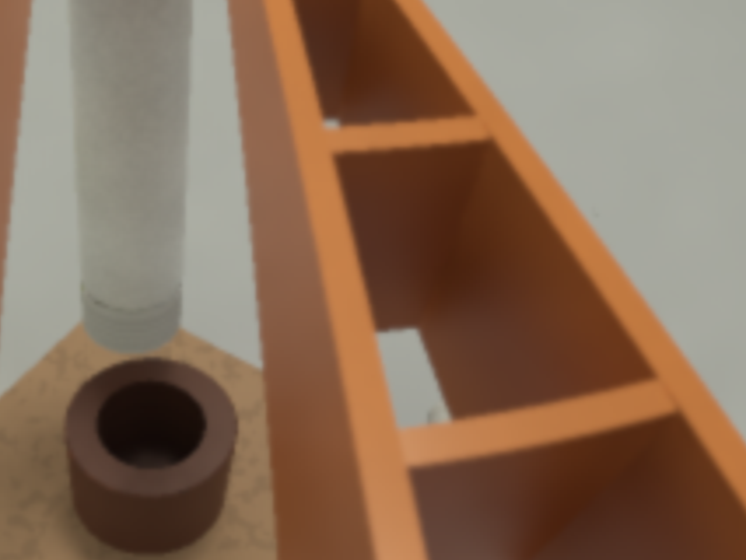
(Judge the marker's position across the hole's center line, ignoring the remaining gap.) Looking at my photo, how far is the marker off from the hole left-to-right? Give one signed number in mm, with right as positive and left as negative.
-3.5 mm

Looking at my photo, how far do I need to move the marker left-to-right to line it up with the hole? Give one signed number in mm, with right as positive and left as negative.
+3.5 mm

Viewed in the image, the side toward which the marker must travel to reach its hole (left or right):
Right

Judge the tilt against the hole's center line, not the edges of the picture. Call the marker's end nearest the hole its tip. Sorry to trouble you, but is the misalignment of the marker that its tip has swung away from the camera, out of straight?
No

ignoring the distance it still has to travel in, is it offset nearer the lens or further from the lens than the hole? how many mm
further from the lens, 14.9 mm

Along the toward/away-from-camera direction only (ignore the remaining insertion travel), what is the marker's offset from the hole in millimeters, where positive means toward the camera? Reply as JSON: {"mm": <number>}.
{"mm": -14.9}
